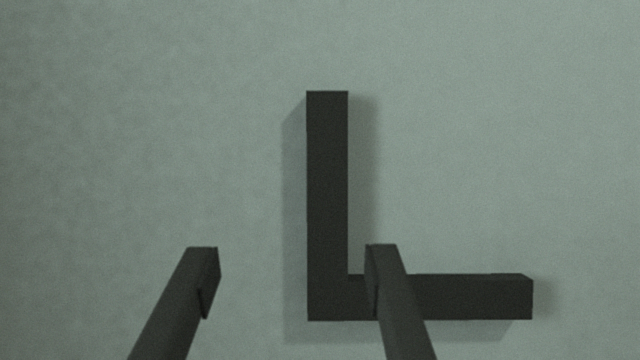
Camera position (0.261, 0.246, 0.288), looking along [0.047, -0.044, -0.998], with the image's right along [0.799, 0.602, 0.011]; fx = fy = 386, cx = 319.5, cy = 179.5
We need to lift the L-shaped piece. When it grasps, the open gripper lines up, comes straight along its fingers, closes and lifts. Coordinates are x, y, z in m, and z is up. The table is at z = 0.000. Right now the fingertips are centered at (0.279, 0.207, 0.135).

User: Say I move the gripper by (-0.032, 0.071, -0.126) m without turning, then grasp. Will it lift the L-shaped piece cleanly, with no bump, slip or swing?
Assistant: Yes

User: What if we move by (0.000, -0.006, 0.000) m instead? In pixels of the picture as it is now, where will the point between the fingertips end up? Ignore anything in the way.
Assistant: (283, 272)

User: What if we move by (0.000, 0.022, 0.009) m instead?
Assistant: (326, 219)

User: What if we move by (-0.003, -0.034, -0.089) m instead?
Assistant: (264, 261)

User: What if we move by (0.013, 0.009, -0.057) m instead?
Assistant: (327, 233)
